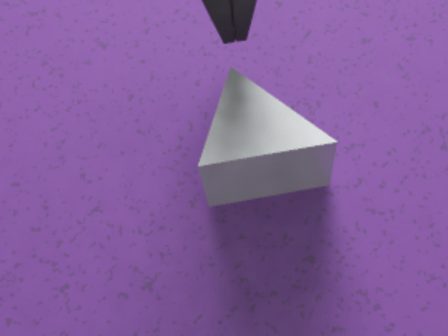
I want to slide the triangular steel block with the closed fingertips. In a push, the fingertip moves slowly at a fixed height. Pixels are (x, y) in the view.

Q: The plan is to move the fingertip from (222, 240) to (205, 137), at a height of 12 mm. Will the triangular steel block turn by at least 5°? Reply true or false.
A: true
